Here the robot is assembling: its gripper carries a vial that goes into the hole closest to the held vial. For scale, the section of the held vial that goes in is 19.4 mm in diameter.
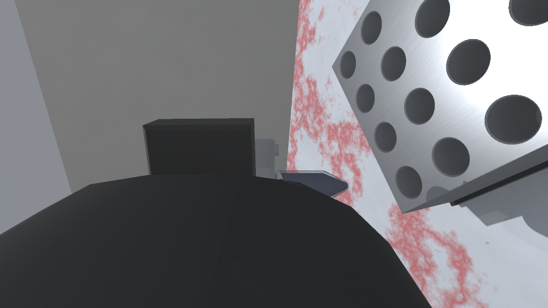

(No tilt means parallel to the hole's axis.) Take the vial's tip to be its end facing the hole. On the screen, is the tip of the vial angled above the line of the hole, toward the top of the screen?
No
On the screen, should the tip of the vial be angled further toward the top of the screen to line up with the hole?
Yes
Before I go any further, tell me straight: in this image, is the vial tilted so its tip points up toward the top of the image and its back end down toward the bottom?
No
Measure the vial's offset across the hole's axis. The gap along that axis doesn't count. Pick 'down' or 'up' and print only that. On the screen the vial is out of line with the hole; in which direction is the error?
up
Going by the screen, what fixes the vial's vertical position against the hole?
Bring it lower
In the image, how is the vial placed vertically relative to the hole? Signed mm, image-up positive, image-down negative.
+5.2 mm
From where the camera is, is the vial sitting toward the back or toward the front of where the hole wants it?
front
